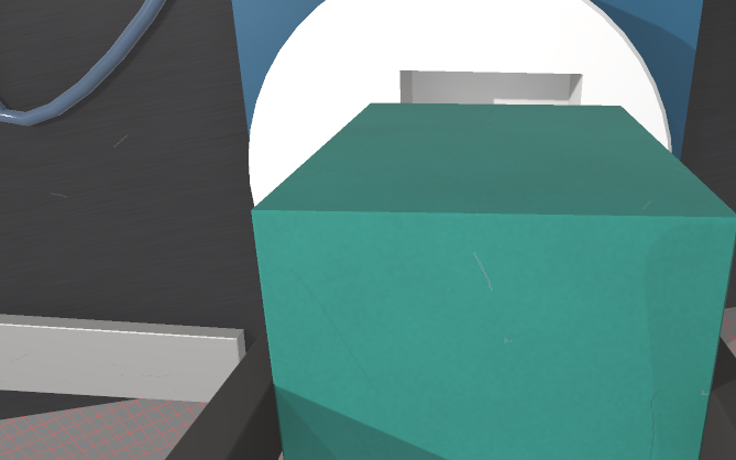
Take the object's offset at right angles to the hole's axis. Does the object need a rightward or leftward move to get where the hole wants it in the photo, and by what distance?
Leftward, 1 mm
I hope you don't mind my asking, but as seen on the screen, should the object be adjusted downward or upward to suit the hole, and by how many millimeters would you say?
Downward, 6 mm
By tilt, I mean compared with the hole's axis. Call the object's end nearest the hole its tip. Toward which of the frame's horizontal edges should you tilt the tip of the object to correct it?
Toward the top edge
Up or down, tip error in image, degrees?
Down 2°
